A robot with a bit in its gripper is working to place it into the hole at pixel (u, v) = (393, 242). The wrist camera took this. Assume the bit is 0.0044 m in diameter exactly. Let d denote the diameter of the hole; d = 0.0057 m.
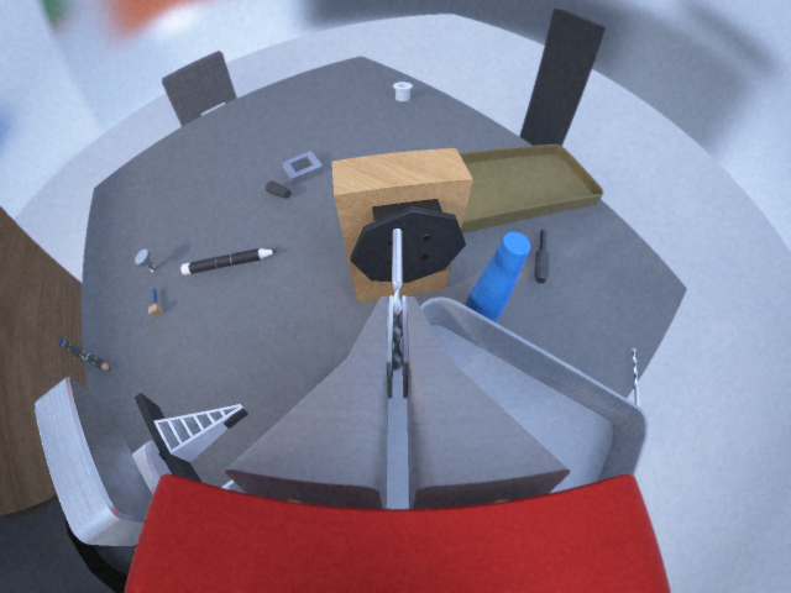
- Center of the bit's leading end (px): [397, 231]
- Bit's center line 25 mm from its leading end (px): [397, 276]
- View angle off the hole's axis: 52°
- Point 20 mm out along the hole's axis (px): [401, 274]
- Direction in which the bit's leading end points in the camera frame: [0.00, -0.88, 0.48]
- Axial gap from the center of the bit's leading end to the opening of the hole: 8.3 mm
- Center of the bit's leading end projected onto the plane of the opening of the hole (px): [394, 218]

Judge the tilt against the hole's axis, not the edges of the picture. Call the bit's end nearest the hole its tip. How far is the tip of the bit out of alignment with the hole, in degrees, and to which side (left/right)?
10 degrees, right

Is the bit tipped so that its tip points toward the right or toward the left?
Its tip points toward the right.

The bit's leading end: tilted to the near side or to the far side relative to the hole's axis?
Far side

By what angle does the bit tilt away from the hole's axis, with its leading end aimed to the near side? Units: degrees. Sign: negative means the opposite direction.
-2

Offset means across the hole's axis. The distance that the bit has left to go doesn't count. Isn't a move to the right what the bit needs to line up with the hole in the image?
No

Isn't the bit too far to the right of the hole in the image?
Yes

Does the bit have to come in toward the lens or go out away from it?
out

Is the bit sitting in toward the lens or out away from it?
in
